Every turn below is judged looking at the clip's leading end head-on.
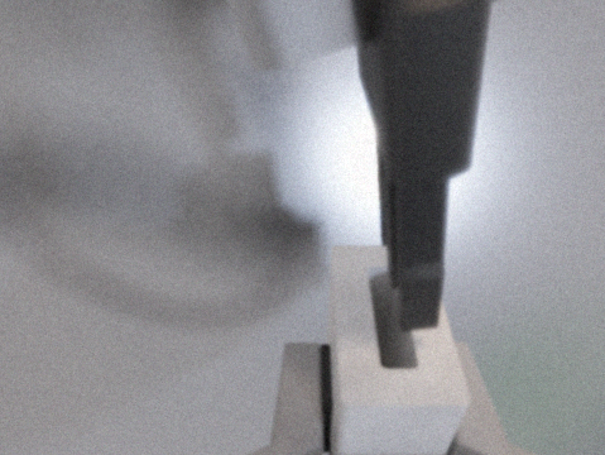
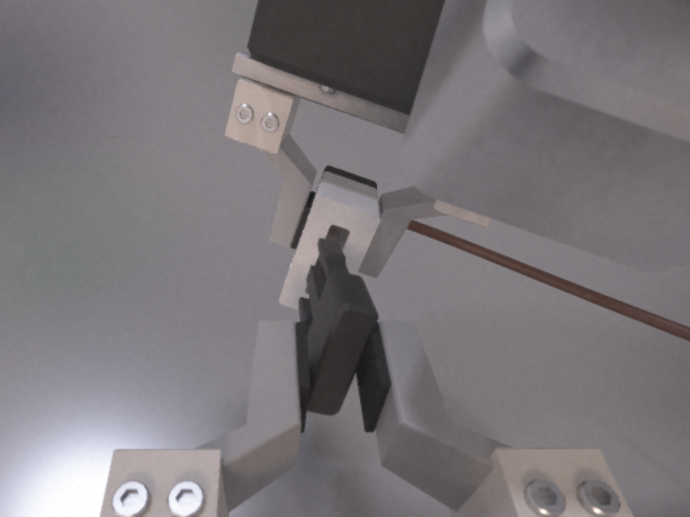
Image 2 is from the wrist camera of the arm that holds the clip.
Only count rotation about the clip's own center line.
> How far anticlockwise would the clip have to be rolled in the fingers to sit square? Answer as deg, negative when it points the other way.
-14
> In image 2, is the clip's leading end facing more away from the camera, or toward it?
away
